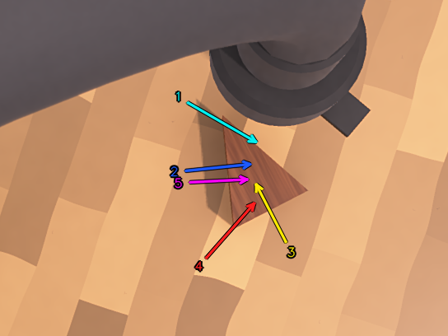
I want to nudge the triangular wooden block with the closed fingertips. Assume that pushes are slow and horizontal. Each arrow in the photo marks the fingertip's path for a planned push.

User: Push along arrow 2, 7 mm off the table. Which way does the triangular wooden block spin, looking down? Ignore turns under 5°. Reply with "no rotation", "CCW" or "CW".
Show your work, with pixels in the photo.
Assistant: The push goes from [185, 170] to [250, 164].
In the photo, it goes mostly right.
The center of mass is at [253, 178].
The push's line passes above the center of mass.
Pushing right, above the center of mass, turns it clockwise.
Answer: CW
